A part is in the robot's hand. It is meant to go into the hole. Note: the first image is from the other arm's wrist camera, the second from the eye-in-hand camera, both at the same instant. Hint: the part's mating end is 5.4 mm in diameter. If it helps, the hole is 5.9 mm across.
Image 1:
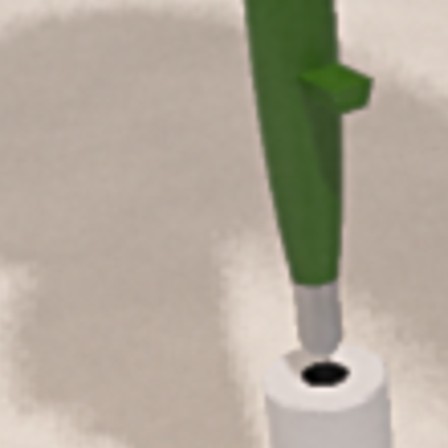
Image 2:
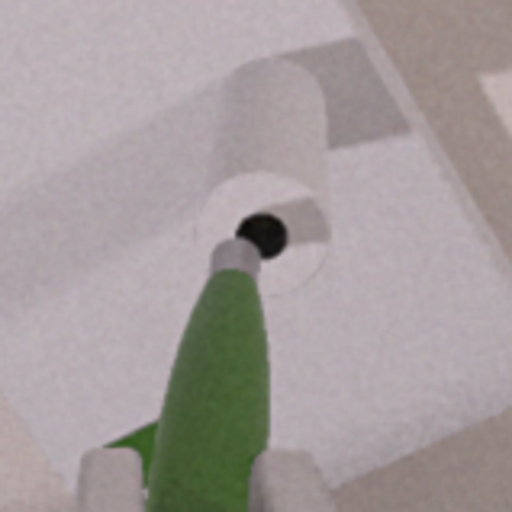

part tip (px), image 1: (321, 348)
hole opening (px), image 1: (325, 374)
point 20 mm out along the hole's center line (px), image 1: (311, 225)
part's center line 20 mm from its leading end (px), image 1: (307, 195)
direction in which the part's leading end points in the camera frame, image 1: [0.02, 0.83, 0.56]
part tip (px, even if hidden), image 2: (236, 254)
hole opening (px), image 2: (261, 236)
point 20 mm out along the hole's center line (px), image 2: (256, 316)
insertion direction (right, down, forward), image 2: [0.11, -0.34, 0.93]
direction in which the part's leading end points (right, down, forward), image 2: [0.12, -0.34, 0.93]
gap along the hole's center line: 5.2 mm
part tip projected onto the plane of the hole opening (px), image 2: (238, 235)
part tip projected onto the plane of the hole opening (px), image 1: (325, 386)
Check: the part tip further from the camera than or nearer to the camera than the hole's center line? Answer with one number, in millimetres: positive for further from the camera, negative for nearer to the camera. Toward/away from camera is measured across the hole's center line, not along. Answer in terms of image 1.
-2.6
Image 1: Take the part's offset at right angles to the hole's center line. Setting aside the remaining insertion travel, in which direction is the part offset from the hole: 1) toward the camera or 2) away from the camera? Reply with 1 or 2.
1
